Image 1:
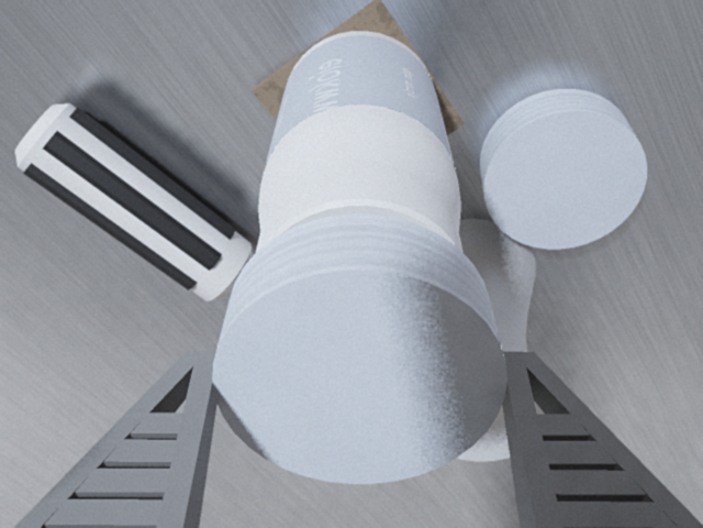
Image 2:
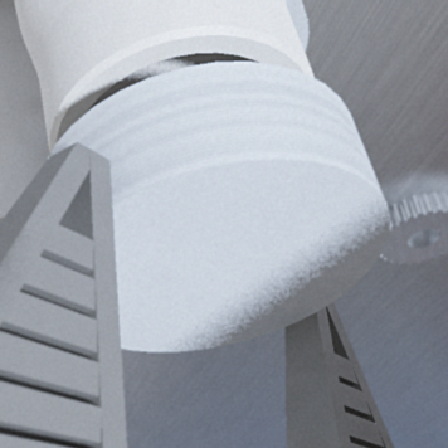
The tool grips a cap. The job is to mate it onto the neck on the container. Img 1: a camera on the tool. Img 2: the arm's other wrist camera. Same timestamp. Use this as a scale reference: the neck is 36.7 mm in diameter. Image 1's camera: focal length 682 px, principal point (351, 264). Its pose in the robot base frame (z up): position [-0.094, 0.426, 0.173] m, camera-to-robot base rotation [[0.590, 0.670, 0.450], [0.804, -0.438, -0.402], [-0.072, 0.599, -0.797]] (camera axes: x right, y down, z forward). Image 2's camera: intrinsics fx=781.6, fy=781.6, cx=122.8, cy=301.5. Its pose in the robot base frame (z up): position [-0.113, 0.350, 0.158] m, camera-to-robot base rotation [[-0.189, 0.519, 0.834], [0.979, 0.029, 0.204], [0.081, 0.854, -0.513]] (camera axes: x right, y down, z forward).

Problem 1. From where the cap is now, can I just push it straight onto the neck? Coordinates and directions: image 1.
Yes. It's lined up and straight, so push it straight on.
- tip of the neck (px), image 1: (359, 297)
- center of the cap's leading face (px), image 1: (359, 326)
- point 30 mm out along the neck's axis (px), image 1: (359, 436)
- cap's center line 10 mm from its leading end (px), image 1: (359, 370)
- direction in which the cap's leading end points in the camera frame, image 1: [0.01, -0.57, 0.82]
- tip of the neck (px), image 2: (185, 139)
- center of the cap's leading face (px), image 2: (196, 182)
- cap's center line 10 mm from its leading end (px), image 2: (212, 245)
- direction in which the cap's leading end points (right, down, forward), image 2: [-0.15, -0.86, 0.49]
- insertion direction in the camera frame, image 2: [-0.16, -0.85, 0.50]
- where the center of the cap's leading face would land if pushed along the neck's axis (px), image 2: (185, 139)
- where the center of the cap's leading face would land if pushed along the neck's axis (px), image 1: (359, 297)
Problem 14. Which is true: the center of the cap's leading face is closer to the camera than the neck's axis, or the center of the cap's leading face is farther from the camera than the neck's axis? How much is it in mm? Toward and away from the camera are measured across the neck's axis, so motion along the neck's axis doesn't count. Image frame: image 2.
0.0 mm
